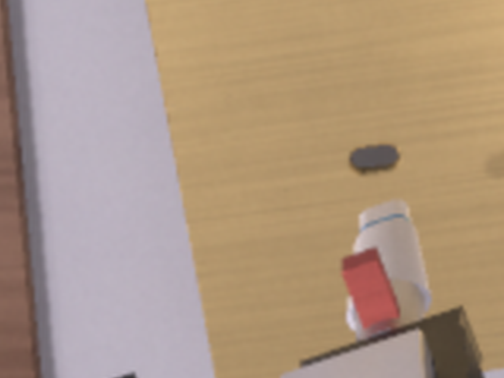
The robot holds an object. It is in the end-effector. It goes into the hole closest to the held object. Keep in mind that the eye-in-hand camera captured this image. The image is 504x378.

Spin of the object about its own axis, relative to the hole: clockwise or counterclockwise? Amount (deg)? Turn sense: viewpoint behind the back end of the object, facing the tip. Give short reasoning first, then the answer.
Across its tip, its midline runs from (361, 223) to (408, 206)
Matched to the hole, that would run from (360, 218) to (409, 211)
So it's rolled about 12° counterclockwise
Answer: counterclockwise, 12°
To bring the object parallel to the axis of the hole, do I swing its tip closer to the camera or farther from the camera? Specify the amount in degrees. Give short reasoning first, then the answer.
If it were straight, the object would be seen about 22° from end-on
It's seen about 20° from end-on
Its back end leans 22 - 20 = 2° closer to the camera, so its tip points farther from the camera
Answer: closer, 2°
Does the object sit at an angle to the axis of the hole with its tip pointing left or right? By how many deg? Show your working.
Tip at (384, 214)
30 mm back along its center line: (388, 293)
If it were straight, that would be at (388, 302)
The difference has a component of 0.3 px left
At about 7.53 px/mm, that's 0.3 / 7.53 = 0.0 mm
Its back end leans asin(0.0 / 30) = 0° that way
Answer: 0°
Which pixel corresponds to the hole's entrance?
(374, 159)
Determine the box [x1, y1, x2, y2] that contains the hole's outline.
[350, 145, 399, 173]
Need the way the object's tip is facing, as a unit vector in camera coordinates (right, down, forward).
[0.00, -0.22, 0.98]
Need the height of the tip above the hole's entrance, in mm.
22.9 mm
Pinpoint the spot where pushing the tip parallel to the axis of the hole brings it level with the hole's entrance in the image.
(382, 162)
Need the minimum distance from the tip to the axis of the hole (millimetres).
1.3 mm
